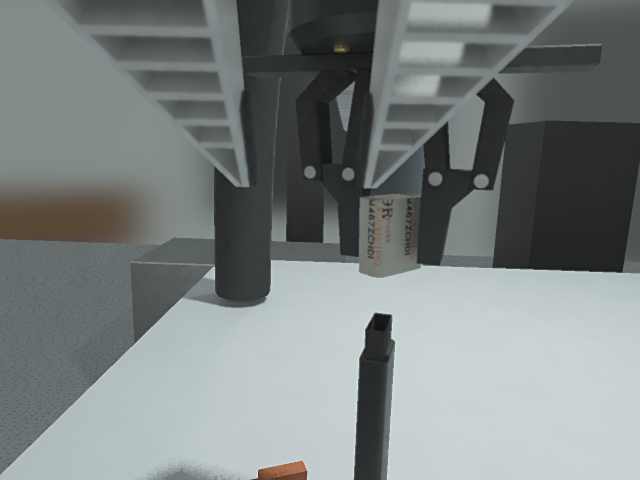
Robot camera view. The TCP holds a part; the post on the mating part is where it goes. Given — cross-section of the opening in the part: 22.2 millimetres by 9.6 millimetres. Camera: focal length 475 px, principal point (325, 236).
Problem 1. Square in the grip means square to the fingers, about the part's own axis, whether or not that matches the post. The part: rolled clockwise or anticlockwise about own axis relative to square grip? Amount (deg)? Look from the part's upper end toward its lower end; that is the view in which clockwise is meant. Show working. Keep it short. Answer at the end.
Across its lower end, its midline runs from (378, 266) to (403, 273)
Square in the fingers, that would run from (374, 268) to (407, 271)
So it's rolled about 31° clockwise
Answer: clockwise, 31°
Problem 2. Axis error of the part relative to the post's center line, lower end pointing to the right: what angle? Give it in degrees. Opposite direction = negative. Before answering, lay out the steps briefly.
Lower end at (390, 269)
20 mm back along its center line: (392, 218)
If it were straight, that would be at (393, 218)
The difference has a component of 1.4 px to the left
At about 2.68 px/mm, that's 1.4 / 2.68 = 0.5 mm
Its upper end leans asin(0.5 / 20) = 1° that way, so its lower end points to the right
Answer: 1
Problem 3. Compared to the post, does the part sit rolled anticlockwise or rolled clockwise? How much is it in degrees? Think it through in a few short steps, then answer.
Across its lower end, its midline runs from (378, 266) to (403, 273)
Matched to the post, that would run from (374, 268) to (407, 271)
So it's rolled about 35° clockwise
Answer: clockwise, 35°
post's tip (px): (379, 322)
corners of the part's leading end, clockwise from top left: (354, 271), (400, 261), (425, 267), (379, 279)
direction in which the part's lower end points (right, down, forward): [0.00, 0.98, 0.20]
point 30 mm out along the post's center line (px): (383, 247)
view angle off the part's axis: 75°
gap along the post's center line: 21.0 mm
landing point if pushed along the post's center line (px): (387, 321)
